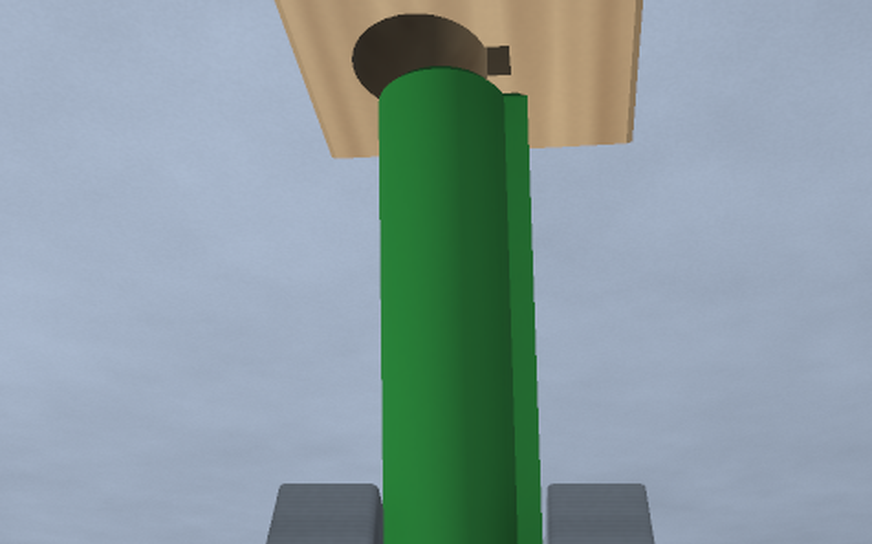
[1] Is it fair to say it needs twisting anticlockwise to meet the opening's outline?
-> Yes
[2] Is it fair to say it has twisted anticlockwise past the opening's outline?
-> No
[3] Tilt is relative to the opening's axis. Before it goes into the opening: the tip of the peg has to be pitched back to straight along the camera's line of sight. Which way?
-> Away from the lens
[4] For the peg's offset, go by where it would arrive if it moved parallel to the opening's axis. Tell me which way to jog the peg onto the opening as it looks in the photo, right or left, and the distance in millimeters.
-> Left, 2.4 millimeters
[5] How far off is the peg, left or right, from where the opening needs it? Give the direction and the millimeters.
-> 2.4 mm right
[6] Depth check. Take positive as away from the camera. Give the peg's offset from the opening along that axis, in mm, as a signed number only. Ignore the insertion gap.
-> +2.7
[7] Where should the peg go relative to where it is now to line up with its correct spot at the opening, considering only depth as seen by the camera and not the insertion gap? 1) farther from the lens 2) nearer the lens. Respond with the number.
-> 2
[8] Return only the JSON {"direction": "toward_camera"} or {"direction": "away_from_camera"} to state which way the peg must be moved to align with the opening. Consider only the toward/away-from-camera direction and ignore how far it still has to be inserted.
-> {"direction": "toward_camera"}
